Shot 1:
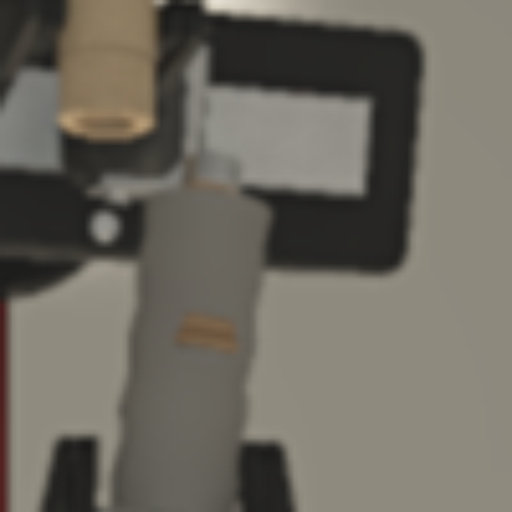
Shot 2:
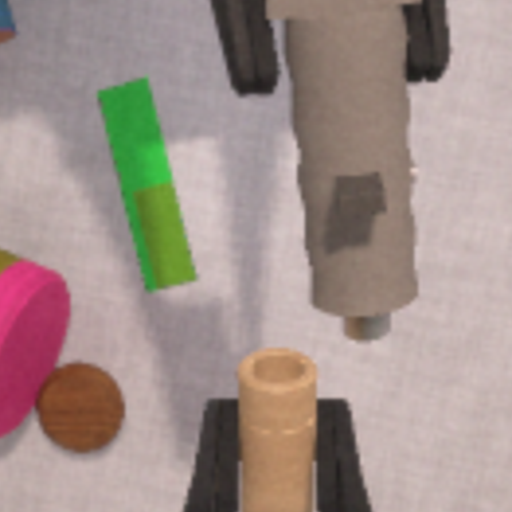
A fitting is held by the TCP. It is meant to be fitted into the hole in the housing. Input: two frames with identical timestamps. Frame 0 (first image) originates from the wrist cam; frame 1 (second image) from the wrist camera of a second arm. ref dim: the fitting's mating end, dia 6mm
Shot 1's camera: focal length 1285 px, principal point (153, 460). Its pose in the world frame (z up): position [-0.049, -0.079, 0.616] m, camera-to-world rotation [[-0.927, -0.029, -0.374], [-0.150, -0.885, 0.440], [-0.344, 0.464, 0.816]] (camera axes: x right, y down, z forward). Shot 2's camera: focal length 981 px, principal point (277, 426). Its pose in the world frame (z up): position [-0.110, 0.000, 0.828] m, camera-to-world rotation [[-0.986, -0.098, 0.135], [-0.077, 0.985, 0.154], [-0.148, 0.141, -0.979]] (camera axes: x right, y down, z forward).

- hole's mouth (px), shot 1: (105, 124)
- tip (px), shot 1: (213, 162)
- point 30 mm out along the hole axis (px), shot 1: (97, 415)
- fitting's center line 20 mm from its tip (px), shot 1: (190, 351)
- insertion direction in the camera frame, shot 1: [0.03, -1.00, 0.02]
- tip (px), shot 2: (367, 330)
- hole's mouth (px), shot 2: (277, 367)
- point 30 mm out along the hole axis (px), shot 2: (277, 124)
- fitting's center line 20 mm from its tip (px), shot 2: (354, 170)
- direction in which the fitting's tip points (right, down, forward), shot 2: [0.12, 0.85, 0.52]
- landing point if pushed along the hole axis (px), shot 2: (365, 356)
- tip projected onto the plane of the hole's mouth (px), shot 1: (214, 126)
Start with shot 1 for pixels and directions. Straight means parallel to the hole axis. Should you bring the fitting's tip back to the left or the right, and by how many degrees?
The left, 6°
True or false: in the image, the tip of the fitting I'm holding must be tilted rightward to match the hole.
False
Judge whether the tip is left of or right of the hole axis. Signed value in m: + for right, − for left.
+0.0112
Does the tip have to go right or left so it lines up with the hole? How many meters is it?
0.0112 m left
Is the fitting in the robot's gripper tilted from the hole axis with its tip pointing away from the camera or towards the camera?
away
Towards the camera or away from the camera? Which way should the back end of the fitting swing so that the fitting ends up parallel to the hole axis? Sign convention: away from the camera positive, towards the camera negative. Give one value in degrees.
+6
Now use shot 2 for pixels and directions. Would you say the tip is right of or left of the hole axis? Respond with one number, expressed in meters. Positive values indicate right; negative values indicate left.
+0.0108
